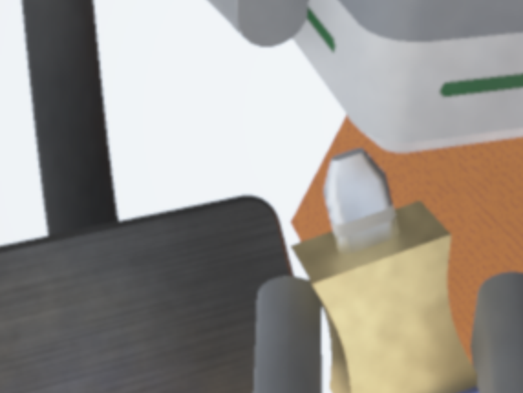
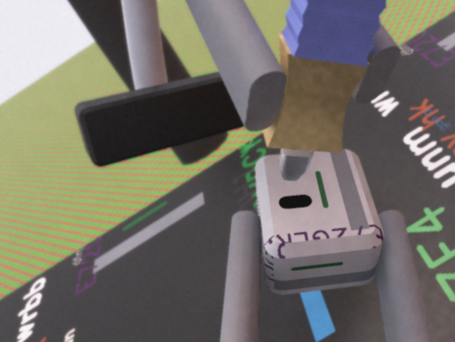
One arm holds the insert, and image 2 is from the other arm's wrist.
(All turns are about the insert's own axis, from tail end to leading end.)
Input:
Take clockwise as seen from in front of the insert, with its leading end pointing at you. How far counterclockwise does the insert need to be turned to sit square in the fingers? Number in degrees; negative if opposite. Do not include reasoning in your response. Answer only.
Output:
-15

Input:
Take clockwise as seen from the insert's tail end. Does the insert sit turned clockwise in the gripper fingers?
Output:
yes

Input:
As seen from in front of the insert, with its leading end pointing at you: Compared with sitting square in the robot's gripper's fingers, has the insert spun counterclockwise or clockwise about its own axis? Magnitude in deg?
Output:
counterclockwise, 15°

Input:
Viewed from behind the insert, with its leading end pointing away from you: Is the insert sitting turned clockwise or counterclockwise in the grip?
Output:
clockwise

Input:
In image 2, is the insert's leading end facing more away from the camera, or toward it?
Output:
away
